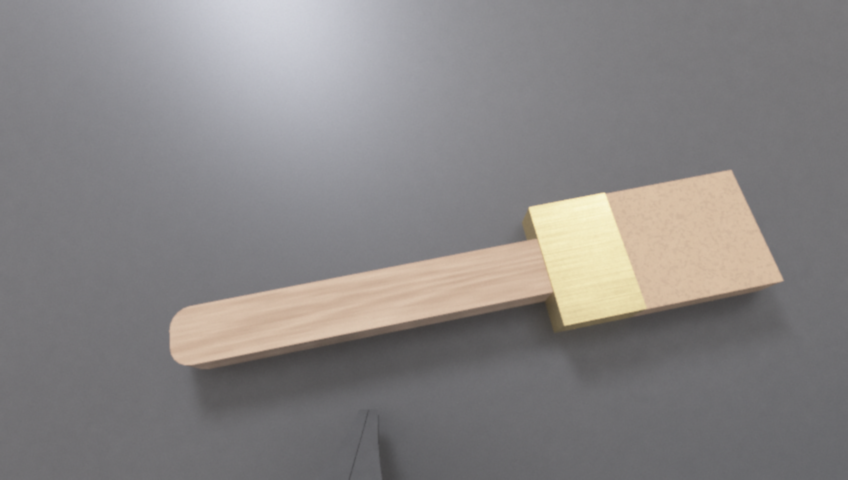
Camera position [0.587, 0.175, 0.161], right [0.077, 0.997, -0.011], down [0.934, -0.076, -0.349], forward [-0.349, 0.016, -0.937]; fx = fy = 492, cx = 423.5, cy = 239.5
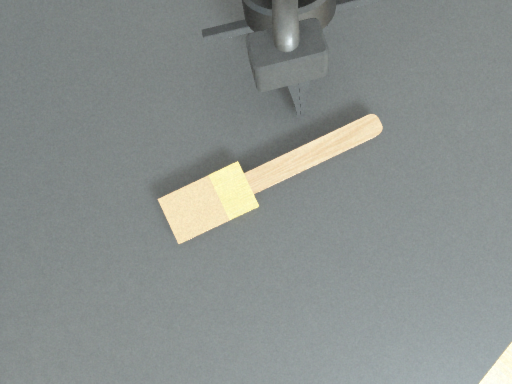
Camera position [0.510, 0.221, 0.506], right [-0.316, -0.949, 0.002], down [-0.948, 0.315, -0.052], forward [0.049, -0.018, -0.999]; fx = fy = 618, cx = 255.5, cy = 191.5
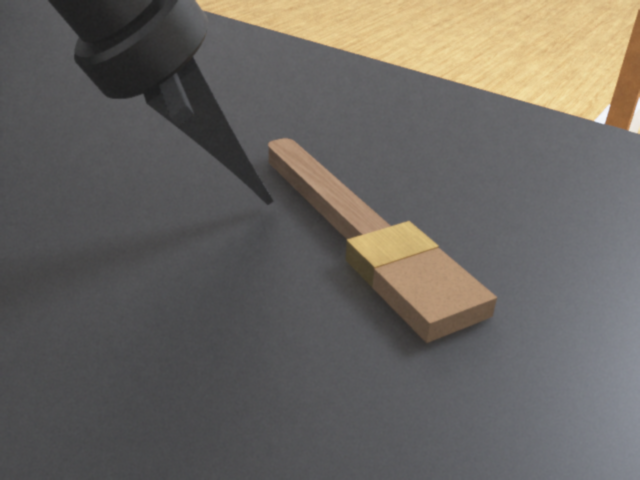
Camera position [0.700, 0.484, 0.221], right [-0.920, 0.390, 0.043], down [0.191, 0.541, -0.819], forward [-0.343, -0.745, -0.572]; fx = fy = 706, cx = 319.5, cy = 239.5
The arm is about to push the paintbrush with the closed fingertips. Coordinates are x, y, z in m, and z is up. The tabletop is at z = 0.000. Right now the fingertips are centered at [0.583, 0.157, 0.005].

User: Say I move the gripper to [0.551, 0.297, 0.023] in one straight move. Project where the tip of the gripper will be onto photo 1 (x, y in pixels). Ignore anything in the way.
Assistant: [836, 260]

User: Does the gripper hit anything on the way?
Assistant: No

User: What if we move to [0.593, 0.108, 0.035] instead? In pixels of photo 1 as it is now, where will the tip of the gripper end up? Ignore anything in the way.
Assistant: [145, 477]

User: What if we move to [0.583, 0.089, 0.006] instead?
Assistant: [138, 433]

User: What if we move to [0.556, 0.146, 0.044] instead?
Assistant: [298, 299]

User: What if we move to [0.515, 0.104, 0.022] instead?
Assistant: [185, 199]
